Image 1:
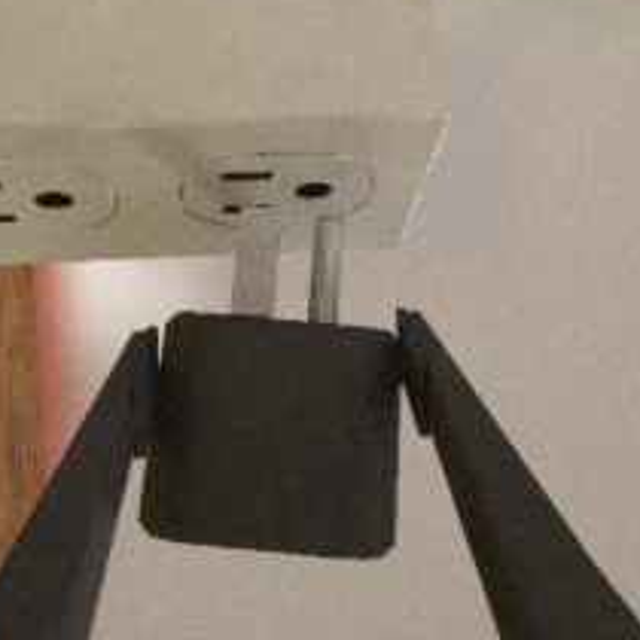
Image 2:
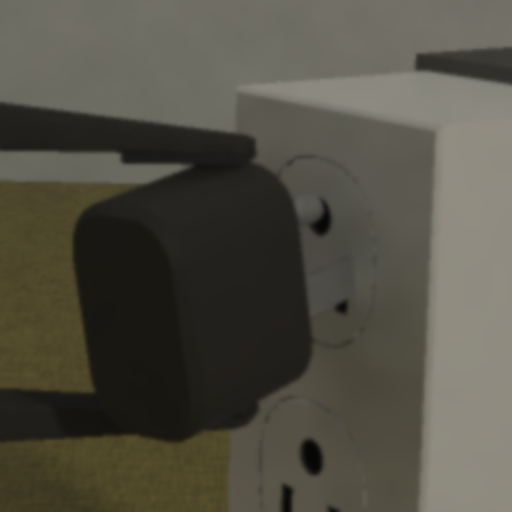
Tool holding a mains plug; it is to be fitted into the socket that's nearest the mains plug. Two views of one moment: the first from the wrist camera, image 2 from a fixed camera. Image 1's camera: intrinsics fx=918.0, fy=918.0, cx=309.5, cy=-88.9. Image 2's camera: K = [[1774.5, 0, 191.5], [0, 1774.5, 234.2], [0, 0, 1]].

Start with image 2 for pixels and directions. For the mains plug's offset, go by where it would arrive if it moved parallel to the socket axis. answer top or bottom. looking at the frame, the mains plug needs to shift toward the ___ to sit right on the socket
bottom

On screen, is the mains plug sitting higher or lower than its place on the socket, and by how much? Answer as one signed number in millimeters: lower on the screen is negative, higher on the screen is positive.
+1.8 mm

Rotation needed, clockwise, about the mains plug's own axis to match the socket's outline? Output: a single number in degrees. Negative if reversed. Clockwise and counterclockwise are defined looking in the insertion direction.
3

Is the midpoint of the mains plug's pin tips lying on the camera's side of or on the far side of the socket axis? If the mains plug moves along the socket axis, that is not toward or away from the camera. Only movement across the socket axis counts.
camera's side

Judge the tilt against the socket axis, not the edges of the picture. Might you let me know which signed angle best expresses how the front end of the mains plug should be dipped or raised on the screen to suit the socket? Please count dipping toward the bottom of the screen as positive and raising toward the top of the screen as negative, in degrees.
+11°

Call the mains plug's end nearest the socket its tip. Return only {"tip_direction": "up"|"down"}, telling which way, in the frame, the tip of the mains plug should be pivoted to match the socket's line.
{"tip_direction": "down"}

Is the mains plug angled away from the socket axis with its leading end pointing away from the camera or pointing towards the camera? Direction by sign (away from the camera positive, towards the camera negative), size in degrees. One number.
11

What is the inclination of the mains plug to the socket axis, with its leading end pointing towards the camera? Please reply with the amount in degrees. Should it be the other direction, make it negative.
-11

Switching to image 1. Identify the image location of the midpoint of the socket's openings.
[277, 192]

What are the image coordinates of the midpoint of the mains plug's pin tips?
[294, 215]

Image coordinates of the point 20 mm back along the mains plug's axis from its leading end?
[282, 350]

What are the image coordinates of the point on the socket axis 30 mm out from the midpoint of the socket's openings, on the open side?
[287, 394]

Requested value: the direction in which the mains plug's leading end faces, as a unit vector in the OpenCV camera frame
[0.08, -0.88, 0.46]

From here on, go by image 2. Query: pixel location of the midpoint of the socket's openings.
[317, 251]

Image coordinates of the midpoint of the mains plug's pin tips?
[317, 240]

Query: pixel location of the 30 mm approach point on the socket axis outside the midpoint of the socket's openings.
[167, 273]

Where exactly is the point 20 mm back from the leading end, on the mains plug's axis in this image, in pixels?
[238, 277]

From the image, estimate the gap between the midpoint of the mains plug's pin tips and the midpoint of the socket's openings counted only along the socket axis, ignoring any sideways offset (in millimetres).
2.8 mm

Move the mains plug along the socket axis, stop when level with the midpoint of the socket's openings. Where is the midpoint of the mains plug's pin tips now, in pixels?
[330, 238]

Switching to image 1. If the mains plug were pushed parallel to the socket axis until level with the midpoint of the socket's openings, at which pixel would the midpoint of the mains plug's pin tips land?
[293, 199]

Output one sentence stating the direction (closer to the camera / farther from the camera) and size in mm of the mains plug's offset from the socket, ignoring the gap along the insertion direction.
The mains plug is 3.3 mm farther from the camera.
